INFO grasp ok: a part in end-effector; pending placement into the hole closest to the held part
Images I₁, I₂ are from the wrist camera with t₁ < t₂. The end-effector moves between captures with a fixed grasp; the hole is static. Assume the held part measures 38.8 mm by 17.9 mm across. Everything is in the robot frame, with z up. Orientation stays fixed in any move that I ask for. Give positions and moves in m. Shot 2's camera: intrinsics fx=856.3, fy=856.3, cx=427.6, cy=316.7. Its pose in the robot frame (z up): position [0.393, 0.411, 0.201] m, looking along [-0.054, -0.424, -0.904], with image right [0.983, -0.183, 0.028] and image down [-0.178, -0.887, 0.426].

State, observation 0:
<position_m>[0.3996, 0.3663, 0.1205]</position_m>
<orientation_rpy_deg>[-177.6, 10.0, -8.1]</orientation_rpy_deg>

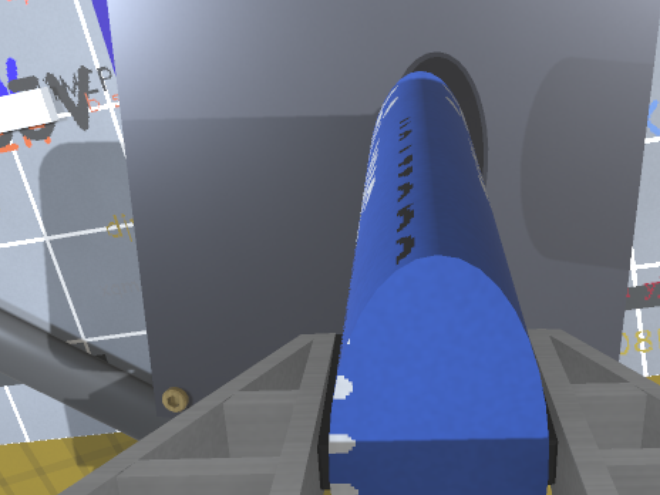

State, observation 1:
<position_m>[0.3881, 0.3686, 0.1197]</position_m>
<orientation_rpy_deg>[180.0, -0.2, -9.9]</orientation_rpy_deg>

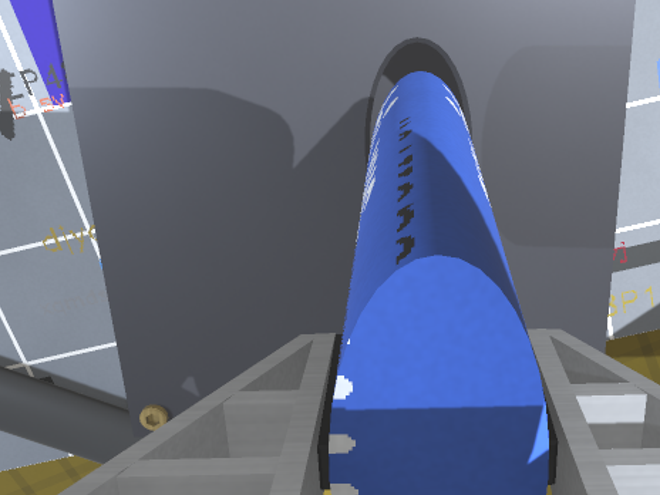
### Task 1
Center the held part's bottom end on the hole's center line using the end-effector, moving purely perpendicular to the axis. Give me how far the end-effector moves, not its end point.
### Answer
[0.0000, 0.0000, 0.0000]
